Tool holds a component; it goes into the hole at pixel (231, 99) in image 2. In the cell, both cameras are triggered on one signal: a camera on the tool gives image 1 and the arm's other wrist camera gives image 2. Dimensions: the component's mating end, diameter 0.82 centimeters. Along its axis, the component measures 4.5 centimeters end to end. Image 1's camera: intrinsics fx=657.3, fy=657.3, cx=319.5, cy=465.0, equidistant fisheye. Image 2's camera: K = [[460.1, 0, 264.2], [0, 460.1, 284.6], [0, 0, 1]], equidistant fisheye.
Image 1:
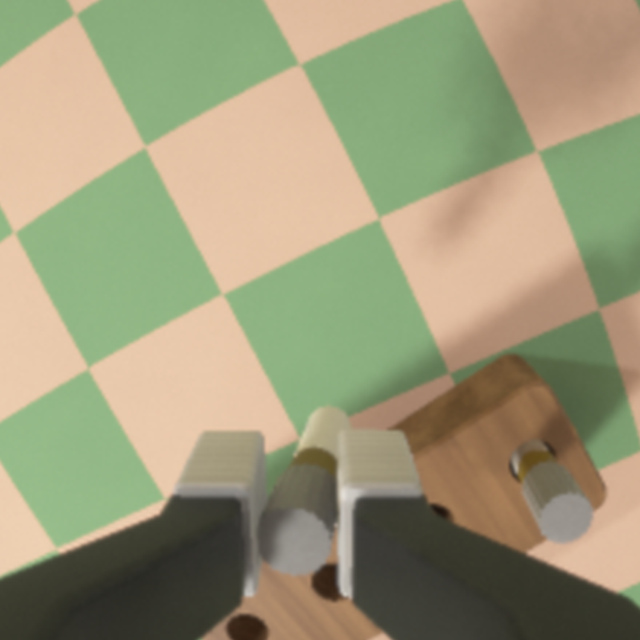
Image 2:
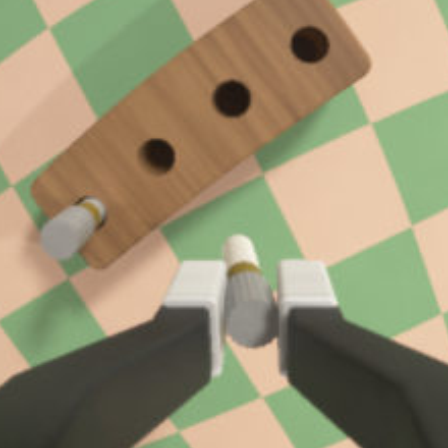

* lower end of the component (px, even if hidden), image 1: [329, 424]
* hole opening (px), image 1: [334, 582]
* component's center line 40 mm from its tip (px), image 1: [298, 523]
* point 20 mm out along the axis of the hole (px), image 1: [330, 636]
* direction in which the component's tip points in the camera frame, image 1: [0.12, -0.39, 0.91]
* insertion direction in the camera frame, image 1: [0.06, -0.39, 0.92]
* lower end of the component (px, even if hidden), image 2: [237, 248]
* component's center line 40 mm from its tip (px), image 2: [251, 312]
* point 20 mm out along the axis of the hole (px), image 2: [230, 98]
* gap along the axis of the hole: 6.6 mm
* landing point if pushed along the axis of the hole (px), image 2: [237, 241]
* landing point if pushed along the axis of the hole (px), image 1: [331, 413]
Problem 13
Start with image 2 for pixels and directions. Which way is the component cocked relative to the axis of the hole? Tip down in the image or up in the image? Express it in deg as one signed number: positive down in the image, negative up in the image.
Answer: 0
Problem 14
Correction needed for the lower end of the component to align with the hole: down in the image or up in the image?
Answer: up
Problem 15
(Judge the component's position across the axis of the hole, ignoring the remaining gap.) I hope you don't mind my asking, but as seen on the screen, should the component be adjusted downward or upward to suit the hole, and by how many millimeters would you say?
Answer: Upward, 40.0 mm
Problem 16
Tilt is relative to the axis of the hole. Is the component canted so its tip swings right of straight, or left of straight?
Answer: Left
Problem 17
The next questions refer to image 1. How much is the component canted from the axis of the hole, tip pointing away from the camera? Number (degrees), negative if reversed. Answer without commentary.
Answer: 0
